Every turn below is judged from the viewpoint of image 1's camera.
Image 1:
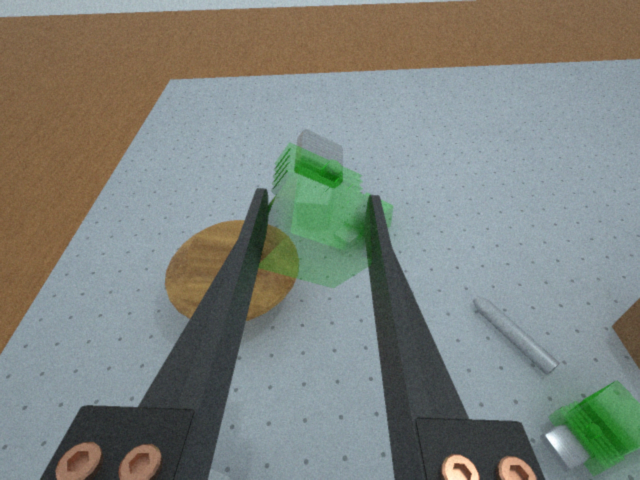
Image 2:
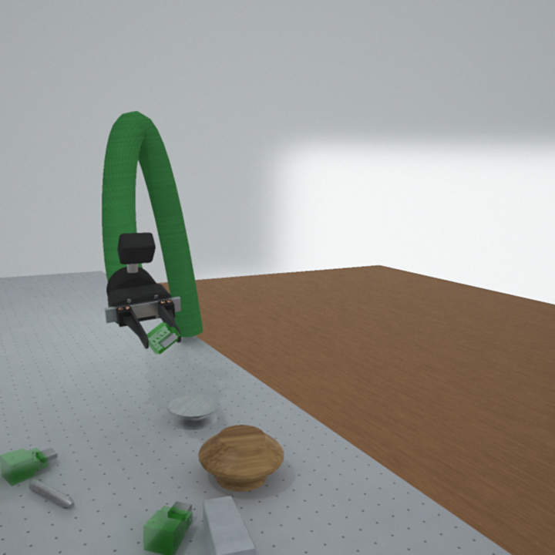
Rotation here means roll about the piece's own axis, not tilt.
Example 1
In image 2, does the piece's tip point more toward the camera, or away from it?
toward
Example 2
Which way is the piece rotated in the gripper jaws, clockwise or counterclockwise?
clockwise
